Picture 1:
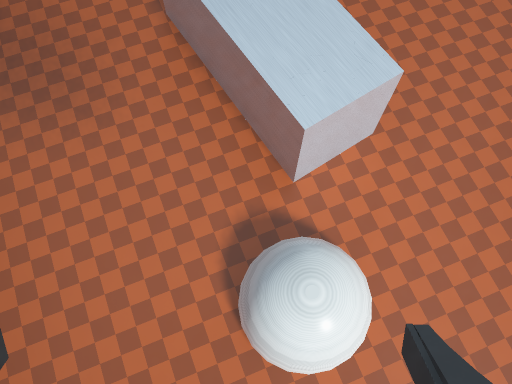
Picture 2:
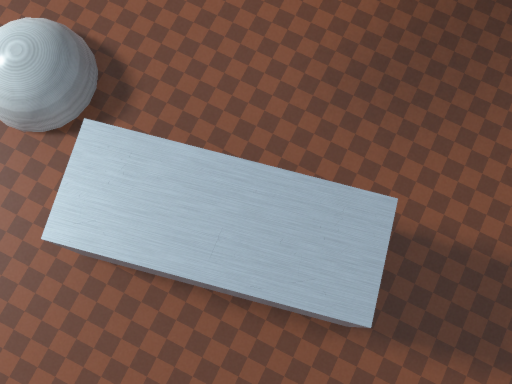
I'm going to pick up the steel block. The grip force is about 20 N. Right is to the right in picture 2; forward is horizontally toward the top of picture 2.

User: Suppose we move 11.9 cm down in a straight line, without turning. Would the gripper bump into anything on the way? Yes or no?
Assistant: No
